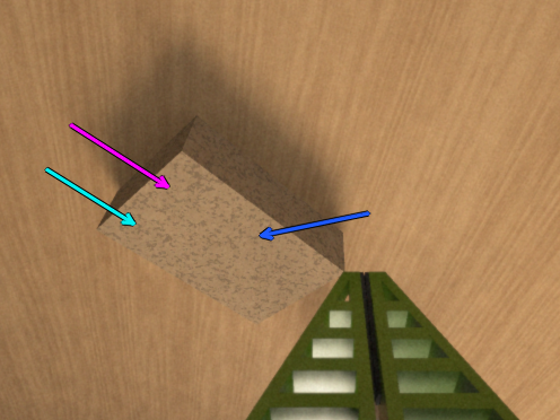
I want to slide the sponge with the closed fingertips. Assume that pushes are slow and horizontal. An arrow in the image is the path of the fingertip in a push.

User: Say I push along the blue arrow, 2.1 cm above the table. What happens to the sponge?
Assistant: It slides along with almost no turn.
